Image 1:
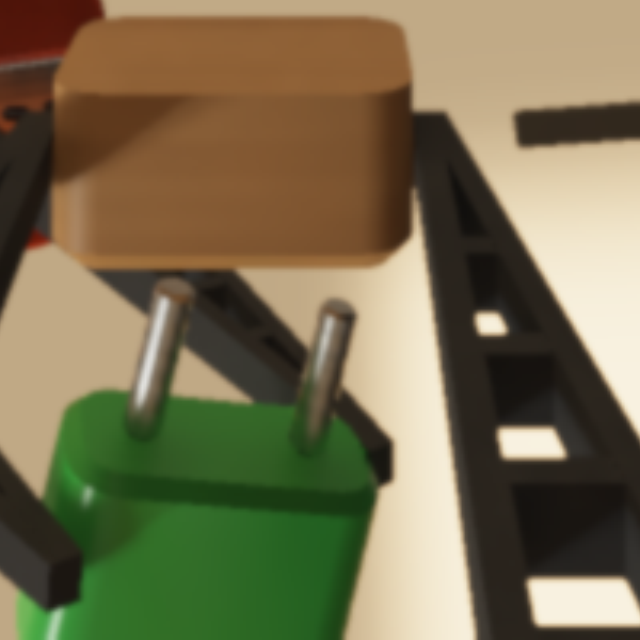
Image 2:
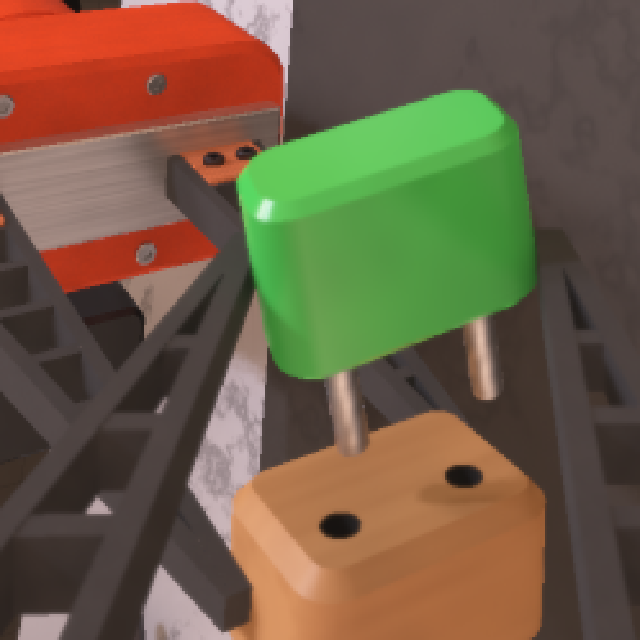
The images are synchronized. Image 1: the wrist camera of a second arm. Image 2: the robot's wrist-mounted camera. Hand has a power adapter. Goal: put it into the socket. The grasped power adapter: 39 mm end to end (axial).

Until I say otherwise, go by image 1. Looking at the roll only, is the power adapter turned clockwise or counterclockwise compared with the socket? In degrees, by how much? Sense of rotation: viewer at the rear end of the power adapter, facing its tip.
Clockwise, 14°
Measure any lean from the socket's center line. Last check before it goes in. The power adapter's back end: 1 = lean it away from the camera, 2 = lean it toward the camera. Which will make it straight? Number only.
2
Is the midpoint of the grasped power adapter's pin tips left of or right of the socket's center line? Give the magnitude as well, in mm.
Right, 2.8 mm
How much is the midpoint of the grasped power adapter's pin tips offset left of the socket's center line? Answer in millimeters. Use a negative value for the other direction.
-2.8
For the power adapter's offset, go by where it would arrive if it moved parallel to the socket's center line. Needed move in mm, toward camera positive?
-0.7 mm
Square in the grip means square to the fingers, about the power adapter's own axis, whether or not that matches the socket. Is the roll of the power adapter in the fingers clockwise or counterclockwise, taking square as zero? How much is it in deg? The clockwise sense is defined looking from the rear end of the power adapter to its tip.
Counterclockwise, 21°
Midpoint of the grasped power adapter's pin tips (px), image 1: [259, 296]
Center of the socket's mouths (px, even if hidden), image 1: [234, 206]
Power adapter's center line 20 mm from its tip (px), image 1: [215, 475]
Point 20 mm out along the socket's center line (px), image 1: [233, 393]
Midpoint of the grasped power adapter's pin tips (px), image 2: [422, 418]
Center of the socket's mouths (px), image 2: [404, 499]
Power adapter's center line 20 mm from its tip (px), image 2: [399, 281]
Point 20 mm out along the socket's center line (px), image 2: [409, 345]
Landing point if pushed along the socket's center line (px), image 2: [419, 490]
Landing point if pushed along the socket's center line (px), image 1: [259, 208]
